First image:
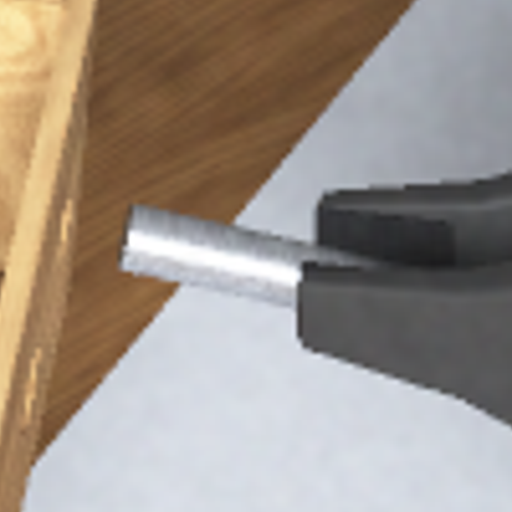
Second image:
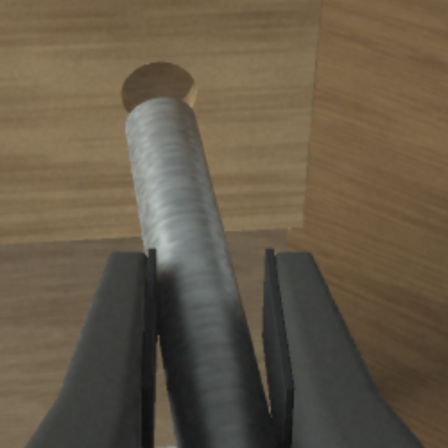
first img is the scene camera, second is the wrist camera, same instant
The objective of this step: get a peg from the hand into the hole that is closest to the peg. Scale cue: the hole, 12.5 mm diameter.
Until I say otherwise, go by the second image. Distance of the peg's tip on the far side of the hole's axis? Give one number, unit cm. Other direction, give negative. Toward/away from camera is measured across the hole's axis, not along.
-0.2
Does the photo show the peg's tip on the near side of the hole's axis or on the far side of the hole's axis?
near side
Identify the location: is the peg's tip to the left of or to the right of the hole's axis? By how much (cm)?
0.0 cm
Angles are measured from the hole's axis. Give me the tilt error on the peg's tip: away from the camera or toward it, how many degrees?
Toward the camera, 8°
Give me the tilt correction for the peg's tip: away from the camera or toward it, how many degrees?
Away from the camera, 8°
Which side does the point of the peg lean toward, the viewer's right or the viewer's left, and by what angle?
The viewer's left, 4°
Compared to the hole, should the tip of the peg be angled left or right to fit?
Right.
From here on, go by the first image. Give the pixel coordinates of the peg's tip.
(125, 235)
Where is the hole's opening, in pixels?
(64, 232)
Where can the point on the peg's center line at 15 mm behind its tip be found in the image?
(215, 256)
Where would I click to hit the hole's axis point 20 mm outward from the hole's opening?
(185, 253)
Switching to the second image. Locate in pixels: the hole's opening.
(159, 93)
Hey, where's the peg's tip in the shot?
(160, 123)
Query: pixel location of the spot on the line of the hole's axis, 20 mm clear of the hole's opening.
(167, 176)
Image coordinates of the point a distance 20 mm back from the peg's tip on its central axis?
(182, 229)
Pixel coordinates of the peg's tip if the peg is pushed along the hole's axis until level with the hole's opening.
(156, 85)
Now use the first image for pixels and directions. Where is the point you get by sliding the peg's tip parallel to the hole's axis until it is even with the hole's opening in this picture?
(64, 225)
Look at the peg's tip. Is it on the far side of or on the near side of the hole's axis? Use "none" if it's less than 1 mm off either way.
near side
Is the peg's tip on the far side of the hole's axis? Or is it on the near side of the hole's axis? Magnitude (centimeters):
0.1 cm to the near side
